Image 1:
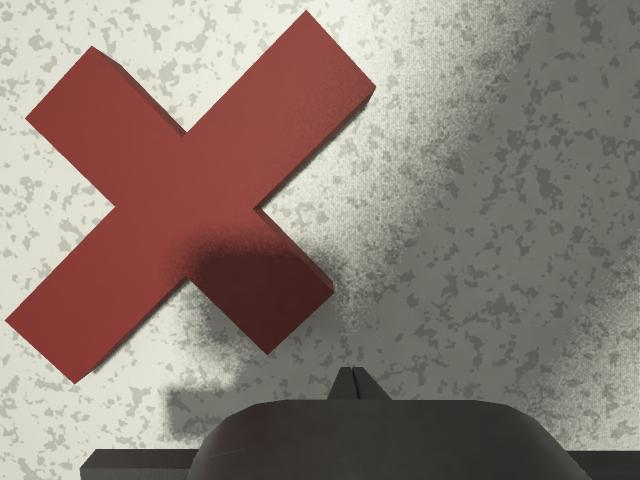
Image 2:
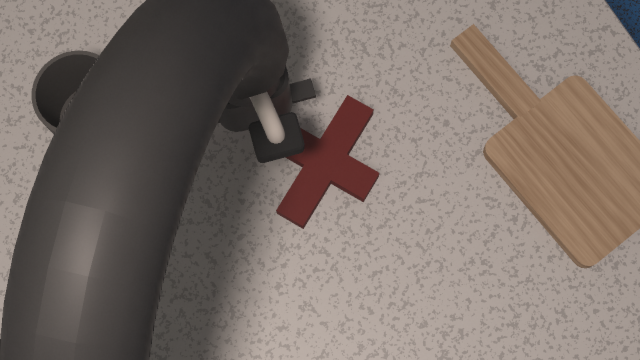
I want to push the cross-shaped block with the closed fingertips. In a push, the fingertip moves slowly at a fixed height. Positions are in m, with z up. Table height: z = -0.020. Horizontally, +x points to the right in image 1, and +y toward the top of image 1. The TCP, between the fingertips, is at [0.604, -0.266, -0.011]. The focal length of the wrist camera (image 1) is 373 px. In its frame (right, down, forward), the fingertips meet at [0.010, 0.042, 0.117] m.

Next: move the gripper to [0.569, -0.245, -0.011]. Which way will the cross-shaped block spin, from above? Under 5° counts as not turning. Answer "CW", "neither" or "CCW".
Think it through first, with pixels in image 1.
The push goes from [351, 371] to [240, 306].
In image 1, it goes mostly left.
The center of mass is at [192, 207].
The push's line passes below the center of mass.
Pushing left, below the center of mass, turns it clockwise.
Answer: CW

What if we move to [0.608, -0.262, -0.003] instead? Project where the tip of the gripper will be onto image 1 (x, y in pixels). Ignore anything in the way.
[370, 372]

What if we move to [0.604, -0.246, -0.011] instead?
[352, 308]

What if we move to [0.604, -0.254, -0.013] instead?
[351, 332]

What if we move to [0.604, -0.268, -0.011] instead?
[351, 377]

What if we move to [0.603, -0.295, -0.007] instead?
[351, 466]
